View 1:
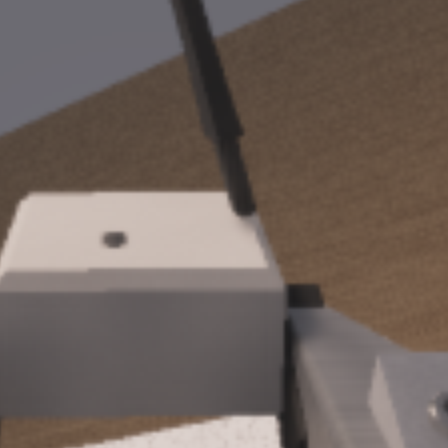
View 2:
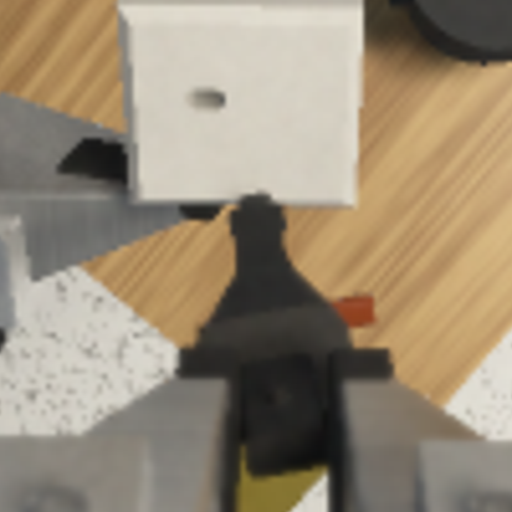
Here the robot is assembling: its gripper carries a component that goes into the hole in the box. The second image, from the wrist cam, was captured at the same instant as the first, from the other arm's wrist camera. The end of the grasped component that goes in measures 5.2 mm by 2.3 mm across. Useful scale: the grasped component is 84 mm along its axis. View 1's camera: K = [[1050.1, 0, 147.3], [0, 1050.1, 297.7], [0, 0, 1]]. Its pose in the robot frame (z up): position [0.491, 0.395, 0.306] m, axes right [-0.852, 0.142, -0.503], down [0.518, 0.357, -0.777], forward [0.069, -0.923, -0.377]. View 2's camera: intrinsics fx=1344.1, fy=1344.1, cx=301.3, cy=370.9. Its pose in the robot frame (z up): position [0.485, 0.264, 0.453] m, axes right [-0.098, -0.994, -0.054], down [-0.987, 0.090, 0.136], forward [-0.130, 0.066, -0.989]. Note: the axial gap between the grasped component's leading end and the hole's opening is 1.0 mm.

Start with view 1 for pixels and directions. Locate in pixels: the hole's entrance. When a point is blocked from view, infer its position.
[114, 239]
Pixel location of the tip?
[244, 212]
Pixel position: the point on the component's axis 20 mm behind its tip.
[197, 42]
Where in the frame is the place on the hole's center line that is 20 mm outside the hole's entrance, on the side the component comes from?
[111, 55]
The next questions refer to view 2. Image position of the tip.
[254, 200]
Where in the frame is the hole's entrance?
[205, 99]
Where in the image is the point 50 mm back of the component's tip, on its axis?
[269, 317]
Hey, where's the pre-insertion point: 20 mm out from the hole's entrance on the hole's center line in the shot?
[196, 173]
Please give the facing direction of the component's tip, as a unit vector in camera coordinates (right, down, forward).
[-0.07, -0.37, 0.93]
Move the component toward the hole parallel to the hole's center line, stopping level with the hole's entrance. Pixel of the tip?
[254, 196]
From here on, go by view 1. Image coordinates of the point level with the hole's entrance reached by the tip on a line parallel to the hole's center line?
[244, 220]
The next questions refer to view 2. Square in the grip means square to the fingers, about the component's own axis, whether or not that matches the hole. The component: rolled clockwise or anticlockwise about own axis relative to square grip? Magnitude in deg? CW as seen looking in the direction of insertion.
Unclear from this view: somewhere between 0 deg and 31 deg anticlockwise. I'd look again from closer, or from another side.
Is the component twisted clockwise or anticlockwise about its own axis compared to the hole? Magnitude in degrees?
Hard to tell from this view: probably between 15 deg clockwise and 16 deg anticlockwise. A closer look or another angle would help.
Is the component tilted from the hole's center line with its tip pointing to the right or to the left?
Left
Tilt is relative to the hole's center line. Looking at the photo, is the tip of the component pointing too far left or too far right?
It's pointing too far left.
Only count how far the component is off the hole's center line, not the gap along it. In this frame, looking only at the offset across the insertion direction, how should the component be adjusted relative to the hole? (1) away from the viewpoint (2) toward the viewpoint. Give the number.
2
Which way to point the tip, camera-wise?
Toward the camera.
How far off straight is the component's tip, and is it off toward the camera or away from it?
17°, away from the camera
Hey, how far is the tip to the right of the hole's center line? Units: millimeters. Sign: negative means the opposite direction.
+7.9
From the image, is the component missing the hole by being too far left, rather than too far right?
No
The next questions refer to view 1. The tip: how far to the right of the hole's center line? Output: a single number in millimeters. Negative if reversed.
+14.7
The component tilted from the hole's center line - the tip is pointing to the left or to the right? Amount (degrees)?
Right, 16 deg
